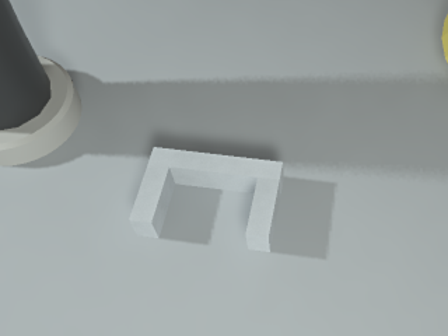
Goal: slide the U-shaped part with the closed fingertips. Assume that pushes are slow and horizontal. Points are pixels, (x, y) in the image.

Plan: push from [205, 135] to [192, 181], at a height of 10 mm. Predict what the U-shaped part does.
It slides, and turns counterclockwise by about 20° (seen from above).

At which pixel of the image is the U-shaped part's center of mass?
[213, 189]

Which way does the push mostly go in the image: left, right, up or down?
down
